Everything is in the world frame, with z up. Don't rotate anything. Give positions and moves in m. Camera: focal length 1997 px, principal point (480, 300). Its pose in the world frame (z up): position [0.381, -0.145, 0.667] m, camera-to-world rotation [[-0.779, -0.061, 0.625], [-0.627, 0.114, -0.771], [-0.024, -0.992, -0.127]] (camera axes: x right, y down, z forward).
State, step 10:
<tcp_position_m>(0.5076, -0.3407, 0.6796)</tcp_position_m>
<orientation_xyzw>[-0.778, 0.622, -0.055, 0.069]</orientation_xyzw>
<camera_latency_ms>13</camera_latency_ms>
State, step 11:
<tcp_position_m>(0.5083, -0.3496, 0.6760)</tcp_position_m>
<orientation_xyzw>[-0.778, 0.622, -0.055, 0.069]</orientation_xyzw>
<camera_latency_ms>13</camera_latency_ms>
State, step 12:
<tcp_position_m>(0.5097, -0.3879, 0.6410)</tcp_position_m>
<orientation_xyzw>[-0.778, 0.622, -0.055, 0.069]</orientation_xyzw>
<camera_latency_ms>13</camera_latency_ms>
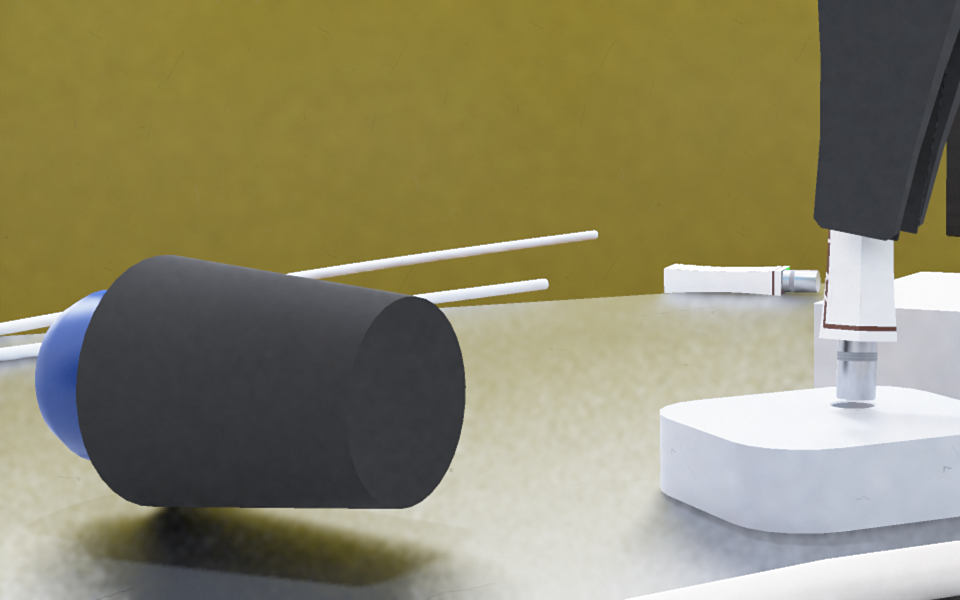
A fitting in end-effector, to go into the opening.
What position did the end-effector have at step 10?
(0.5076, -0.3407, 0.6796)

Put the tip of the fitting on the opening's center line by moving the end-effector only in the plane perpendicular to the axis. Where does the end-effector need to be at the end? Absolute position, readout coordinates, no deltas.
(0.5121, -0.3915, 0.6410)

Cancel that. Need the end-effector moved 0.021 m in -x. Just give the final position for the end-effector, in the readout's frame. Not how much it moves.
(0.4887, -0.3879, 0.6410)
